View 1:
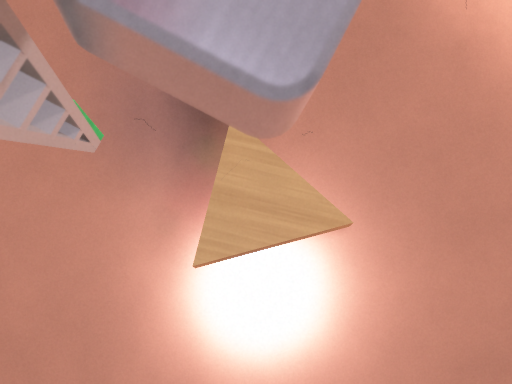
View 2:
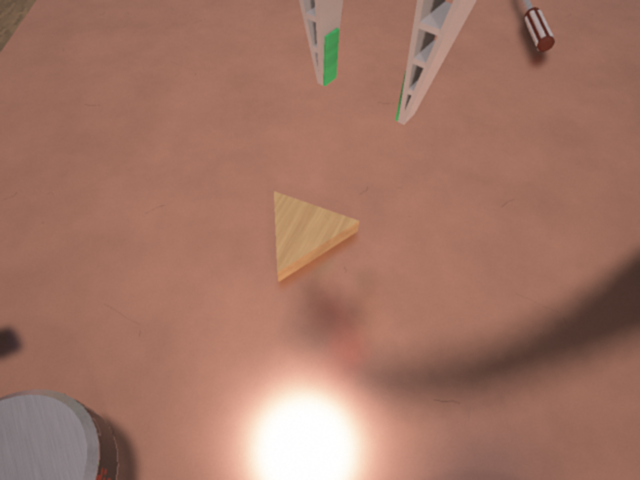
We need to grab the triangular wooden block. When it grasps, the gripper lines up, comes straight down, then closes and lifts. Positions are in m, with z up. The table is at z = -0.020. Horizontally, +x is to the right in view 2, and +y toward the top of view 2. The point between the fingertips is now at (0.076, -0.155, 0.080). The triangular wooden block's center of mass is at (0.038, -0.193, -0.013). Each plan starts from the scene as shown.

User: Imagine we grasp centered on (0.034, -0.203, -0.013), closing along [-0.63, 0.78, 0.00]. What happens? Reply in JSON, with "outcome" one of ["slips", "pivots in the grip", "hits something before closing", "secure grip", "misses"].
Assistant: {"outcome": "hits something before closing"}

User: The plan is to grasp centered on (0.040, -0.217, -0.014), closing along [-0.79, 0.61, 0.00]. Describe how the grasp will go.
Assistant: A finger hits the triangular wooden block on the way in.
